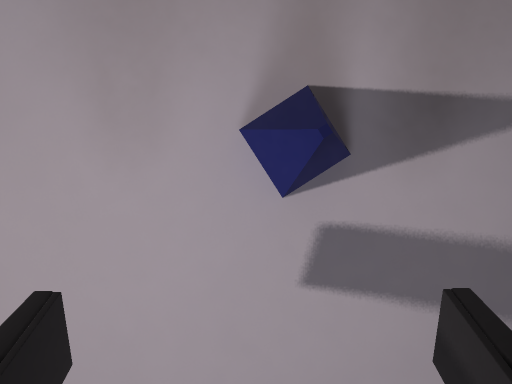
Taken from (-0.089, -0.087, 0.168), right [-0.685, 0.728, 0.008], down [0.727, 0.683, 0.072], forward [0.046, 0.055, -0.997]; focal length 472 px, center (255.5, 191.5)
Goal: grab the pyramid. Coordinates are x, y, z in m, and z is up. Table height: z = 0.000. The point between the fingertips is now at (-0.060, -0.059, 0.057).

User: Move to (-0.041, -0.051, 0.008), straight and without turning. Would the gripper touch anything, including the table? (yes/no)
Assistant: no

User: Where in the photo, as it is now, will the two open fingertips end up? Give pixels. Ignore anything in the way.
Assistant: (105, 333) and (361, 331)
